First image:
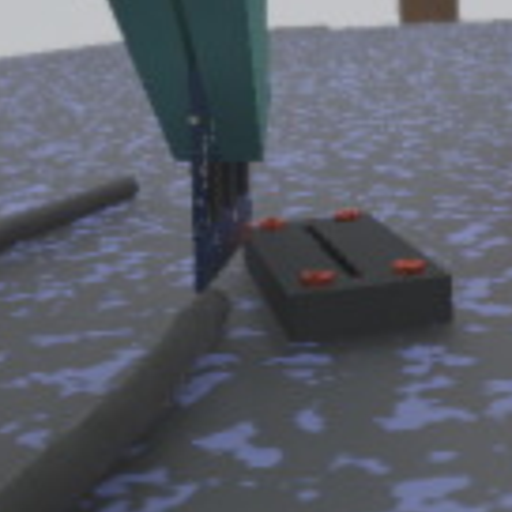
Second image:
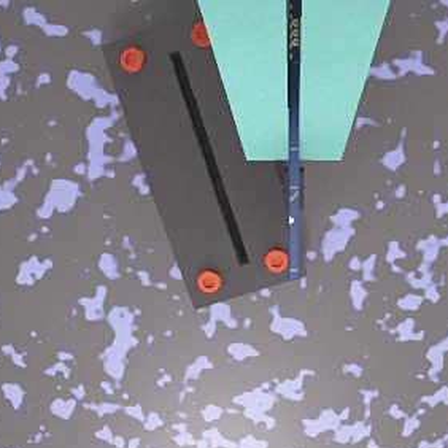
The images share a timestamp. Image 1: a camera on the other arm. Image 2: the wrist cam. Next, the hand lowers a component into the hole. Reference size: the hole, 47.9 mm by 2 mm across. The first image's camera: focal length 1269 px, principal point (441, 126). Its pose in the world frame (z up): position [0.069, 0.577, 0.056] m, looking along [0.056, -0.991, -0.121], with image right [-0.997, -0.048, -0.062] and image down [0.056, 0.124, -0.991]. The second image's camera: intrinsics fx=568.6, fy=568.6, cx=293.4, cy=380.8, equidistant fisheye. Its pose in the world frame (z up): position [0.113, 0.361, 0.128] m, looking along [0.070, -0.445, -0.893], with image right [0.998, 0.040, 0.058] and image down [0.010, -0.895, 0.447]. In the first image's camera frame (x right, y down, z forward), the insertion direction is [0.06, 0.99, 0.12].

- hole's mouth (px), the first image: (329, 248)
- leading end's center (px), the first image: (226, 260)
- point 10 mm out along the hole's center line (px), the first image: (325, 194)
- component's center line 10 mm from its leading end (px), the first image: (224, 204)
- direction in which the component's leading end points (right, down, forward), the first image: [0.00, 0.99, 0.11]
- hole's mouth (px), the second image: (209, 158)
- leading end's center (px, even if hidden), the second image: (293, 119)
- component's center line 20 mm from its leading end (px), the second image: (293, 122)
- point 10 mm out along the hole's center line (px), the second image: (205, 162)
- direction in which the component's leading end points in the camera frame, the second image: [0.00, -0.46, 0.89]
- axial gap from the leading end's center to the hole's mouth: 0.6 mm
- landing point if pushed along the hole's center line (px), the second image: (293, 119)
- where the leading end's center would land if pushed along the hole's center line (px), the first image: (226, 264)

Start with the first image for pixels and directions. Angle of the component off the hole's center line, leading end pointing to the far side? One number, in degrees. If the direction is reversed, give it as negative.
0

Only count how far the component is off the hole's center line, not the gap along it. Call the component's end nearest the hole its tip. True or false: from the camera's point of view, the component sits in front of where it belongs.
True

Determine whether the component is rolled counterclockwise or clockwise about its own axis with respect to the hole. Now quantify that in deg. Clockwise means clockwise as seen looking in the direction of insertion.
16° clockwise

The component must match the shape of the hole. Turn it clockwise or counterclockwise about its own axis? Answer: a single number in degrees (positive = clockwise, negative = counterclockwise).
-16

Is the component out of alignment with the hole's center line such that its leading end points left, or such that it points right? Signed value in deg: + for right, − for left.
-3
